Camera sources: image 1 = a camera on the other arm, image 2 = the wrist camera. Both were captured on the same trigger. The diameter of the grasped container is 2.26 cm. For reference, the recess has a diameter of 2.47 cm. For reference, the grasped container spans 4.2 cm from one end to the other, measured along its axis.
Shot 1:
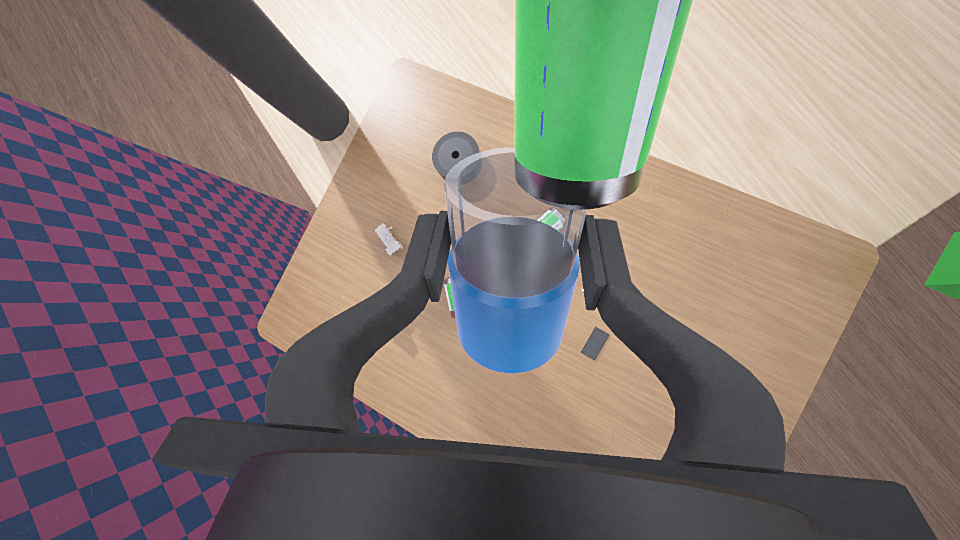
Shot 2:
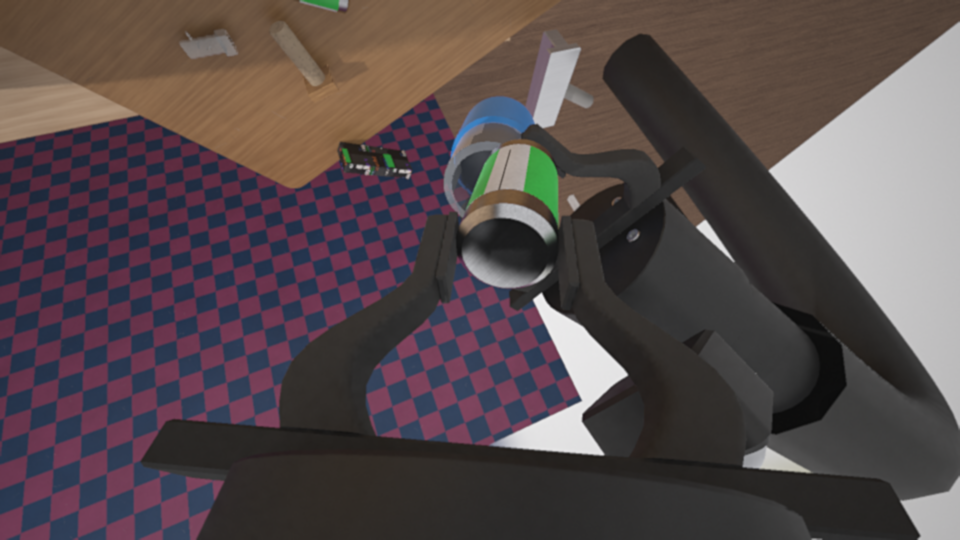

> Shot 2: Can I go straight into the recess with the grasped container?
No. Swing the grasped container's tail end 3° to the right, pivoting on its leading end. Shift the grasped container 9.4 mm to the left and 6.9 mm away from the viewer. Then slide it straight in.
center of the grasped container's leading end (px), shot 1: (574, 183)
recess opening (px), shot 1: (516, 180)
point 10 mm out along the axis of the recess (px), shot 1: (519, 131)
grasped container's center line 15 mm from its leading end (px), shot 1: (586, 97)
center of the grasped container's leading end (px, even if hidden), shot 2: (520, 174)
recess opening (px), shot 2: (488, 187)
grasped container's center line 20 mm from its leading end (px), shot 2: (514, 205)
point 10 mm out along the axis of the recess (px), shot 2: (485, 202)
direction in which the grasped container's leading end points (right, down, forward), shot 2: [0.17, -0.63, 0.76]
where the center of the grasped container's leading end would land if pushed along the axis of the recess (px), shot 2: (520, 171)
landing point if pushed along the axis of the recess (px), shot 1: (572, 192)
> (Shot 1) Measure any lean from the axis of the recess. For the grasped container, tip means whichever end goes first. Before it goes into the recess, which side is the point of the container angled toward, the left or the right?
It's angled toward the right.
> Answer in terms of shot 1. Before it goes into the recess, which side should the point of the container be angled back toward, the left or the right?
It should be angled back toward the left.
